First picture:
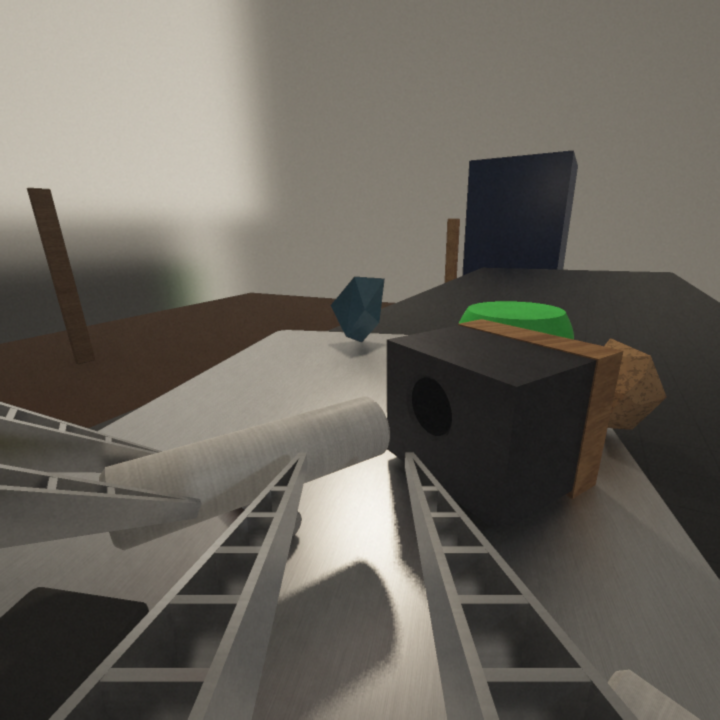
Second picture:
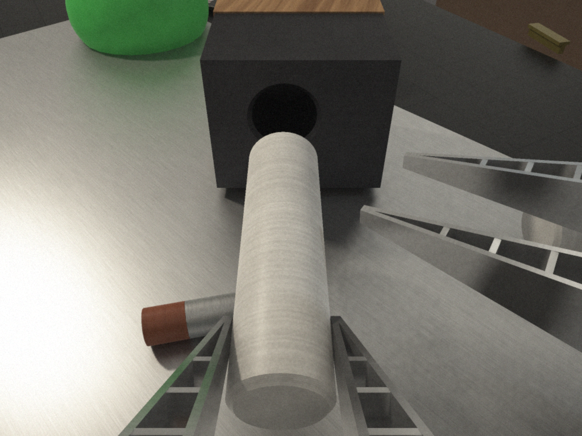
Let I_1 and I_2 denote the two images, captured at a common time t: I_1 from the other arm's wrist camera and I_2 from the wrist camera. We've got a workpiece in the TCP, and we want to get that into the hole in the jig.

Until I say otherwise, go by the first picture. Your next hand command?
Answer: It's lined up and straight, so slide it straight in.
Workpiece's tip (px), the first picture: (374, 424)
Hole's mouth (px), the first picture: (427, 407)
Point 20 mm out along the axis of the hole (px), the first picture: (394, 418)
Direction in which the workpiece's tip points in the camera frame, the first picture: [0.84, -0.20, 0.50]
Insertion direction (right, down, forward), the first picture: [0.85, -0.20, 0.49]
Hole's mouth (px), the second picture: (284, 118)
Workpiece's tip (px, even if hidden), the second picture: (283, 158)
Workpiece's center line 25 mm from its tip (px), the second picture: (283, 198)
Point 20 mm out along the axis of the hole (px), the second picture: (283, 142)
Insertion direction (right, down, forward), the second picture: [0.00, -0.68, 0.73]
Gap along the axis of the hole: 31 mm
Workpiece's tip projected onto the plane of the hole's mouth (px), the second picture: (284, 118)
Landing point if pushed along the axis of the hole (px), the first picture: (427, 407)
